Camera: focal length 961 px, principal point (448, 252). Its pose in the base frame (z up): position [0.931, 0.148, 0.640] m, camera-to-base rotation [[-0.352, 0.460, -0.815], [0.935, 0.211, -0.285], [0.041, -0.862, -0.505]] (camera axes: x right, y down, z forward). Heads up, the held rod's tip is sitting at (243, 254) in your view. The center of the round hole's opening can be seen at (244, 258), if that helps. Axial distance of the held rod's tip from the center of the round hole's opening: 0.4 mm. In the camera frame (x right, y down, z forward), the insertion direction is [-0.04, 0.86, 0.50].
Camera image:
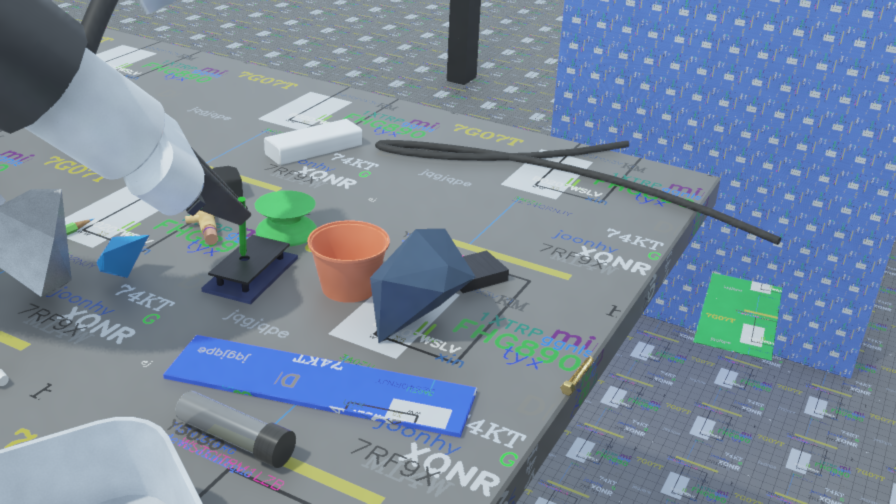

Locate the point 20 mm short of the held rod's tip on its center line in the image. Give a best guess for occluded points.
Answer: (242, 232)

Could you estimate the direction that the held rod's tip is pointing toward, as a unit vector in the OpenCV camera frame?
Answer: [-0.11, 0.77, 0.63]

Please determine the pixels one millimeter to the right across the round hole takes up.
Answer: 1.4

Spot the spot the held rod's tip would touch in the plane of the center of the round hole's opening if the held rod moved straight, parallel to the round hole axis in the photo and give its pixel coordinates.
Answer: (243, 255)

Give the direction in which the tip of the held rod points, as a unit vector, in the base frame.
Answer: [-0.11, -0.12, -0.99]

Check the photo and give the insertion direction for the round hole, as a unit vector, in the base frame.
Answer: [0.00, 0.00, -1.00]

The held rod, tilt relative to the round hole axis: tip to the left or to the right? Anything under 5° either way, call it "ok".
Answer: ok

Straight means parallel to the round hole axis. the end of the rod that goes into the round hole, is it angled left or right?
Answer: left

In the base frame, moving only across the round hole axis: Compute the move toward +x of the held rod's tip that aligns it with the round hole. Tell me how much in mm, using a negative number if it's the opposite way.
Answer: 3

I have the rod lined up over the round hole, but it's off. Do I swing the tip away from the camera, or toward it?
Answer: Toward the camera.

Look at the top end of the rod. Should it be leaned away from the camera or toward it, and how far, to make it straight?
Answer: Away from the camera, 9.3 degrees

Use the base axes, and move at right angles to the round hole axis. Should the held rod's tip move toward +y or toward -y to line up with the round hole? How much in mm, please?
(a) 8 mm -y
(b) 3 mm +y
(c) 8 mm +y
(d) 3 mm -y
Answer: b
